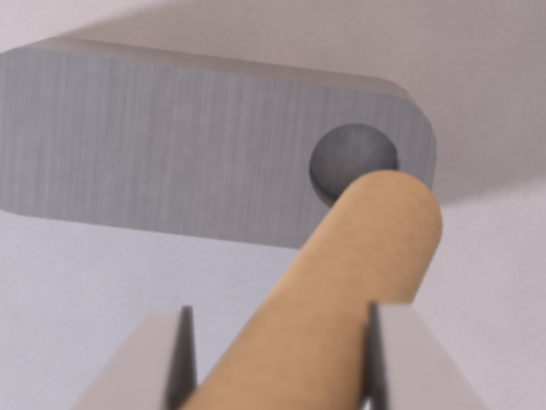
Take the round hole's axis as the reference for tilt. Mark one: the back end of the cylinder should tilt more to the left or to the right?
right
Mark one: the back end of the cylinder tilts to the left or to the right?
left
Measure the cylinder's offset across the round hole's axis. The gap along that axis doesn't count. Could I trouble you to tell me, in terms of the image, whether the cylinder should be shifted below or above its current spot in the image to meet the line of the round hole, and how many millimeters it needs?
Above, 1.4 mm
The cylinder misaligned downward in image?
Yes
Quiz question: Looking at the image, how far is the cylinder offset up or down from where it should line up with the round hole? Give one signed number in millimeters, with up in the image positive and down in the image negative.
-1.4 mm
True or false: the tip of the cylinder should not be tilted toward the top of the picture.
True
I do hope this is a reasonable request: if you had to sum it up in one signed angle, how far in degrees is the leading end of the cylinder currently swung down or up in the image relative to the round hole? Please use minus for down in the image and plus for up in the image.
+5.8°
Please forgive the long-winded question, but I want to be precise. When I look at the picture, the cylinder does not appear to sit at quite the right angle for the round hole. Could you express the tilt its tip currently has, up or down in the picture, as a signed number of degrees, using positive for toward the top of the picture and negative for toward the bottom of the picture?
+5.8°
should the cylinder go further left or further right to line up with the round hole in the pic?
further left
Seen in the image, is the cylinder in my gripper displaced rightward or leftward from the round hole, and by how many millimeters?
Rightward, 3.6 mm
